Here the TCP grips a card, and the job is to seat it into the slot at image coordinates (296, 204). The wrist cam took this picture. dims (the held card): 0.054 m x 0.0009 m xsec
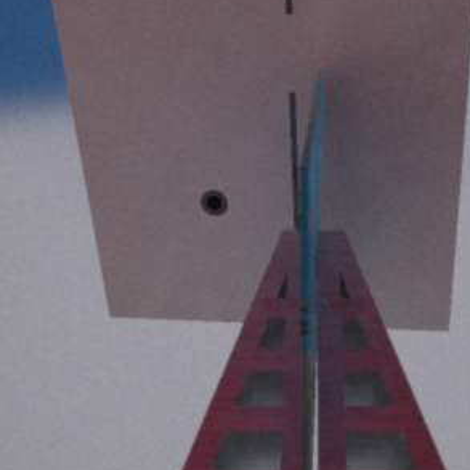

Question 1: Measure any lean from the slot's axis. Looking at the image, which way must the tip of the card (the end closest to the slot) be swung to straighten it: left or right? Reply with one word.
right
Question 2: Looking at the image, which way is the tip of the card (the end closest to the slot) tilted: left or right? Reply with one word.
left
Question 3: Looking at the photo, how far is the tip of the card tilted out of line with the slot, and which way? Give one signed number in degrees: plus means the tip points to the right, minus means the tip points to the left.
-4°
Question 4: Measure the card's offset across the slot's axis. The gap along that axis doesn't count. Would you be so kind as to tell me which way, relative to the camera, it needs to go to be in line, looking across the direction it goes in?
Away from the camera
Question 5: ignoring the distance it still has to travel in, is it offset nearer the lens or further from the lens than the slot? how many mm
nearer the lens, 7.0 mm
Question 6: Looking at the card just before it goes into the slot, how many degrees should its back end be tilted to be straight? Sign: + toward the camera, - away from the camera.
-4°
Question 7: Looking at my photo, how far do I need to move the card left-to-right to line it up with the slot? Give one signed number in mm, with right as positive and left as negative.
-3.9 mm
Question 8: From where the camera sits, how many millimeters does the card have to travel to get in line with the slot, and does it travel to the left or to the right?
3.9 mm, to the left
